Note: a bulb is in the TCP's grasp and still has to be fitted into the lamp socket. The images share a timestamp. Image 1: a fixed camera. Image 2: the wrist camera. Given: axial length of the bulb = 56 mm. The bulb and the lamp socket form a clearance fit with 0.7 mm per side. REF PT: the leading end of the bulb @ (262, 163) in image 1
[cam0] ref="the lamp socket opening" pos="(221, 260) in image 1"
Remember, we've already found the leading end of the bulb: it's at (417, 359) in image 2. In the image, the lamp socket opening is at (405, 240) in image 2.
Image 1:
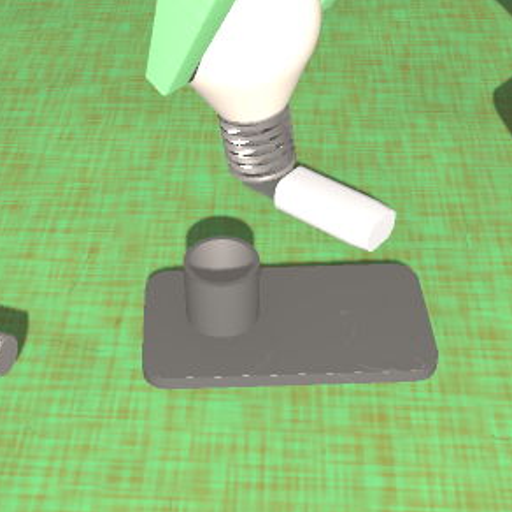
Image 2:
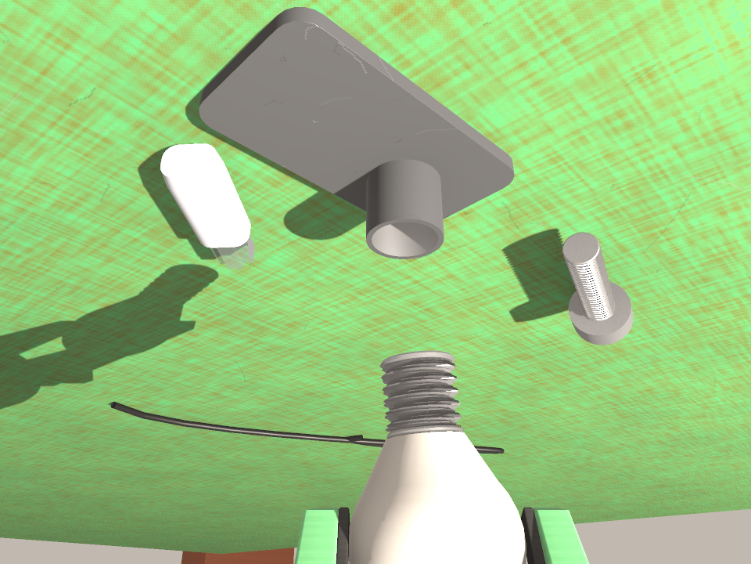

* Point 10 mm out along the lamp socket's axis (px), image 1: (220, 232)
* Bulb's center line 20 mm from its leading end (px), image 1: (250, 90)
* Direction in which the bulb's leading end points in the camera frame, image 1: [0.18, 0.75, 0.63]
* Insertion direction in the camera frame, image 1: [0.04, 0.74, 0.67]
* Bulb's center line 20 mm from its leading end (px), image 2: (426, 451)
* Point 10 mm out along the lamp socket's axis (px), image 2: (405, 272)
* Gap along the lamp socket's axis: 40.7 mm
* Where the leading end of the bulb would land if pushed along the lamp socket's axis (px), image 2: (412, 207)
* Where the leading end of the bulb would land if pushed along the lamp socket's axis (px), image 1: (261, 289)
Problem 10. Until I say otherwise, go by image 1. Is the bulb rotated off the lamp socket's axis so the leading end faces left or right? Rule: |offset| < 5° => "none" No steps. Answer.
Right
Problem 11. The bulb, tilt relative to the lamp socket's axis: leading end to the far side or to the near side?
Near side
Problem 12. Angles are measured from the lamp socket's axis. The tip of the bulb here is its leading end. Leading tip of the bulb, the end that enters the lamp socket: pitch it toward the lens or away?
Away
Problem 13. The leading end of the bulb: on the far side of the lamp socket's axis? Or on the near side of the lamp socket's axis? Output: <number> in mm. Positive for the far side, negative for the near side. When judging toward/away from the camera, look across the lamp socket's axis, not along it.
-11.9
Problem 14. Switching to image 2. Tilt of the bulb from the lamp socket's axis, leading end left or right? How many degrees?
4° left
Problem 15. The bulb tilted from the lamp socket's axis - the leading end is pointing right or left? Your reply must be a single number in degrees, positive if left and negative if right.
+4
